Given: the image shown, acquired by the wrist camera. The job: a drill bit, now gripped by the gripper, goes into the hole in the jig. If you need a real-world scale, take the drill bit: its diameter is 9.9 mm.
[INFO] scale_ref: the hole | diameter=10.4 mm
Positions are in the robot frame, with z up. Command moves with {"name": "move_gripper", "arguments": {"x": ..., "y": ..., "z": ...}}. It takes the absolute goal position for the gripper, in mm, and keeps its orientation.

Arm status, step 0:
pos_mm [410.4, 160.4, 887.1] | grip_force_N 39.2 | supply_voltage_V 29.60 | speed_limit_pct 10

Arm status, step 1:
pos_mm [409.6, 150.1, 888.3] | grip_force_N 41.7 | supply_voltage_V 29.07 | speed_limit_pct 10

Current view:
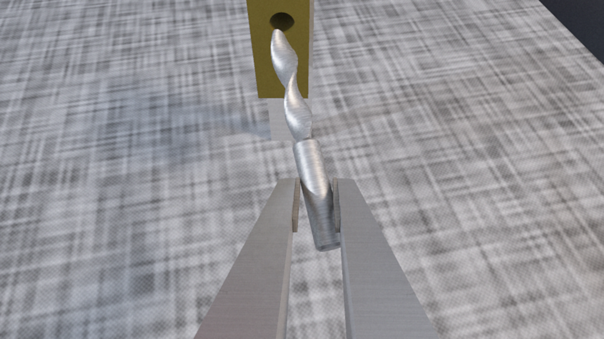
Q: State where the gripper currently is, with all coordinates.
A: [409.6, 150.1, 888.3]
